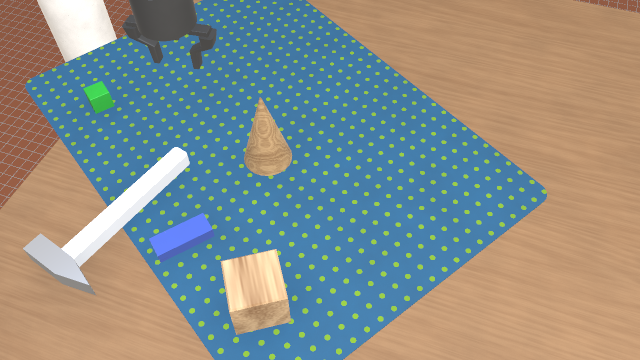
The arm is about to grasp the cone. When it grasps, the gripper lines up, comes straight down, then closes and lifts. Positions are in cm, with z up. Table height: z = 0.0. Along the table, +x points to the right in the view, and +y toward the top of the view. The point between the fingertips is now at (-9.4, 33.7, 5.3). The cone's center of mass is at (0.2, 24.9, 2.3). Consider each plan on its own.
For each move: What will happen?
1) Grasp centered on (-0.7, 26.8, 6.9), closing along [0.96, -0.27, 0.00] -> The fingers miss it, and close on air.
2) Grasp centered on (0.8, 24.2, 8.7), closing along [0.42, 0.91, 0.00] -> The fingers miss it, and close on air.
